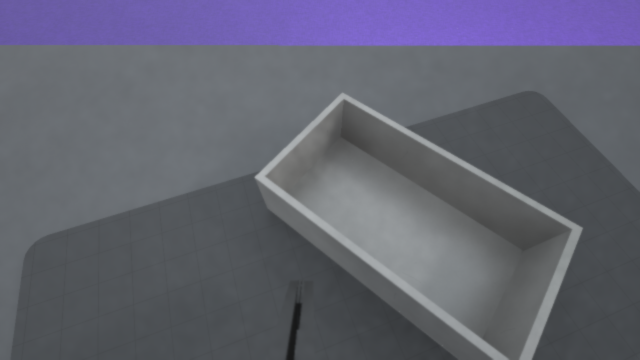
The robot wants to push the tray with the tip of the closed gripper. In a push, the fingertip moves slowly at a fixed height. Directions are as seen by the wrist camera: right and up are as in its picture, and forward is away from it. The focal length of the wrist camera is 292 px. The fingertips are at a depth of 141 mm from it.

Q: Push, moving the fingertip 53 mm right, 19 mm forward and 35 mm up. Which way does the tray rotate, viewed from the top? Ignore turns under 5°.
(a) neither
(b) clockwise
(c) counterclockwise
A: a

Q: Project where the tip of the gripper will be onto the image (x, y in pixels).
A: (401, 215)

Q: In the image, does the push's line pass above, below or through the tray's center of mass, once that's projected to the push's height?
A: Through it
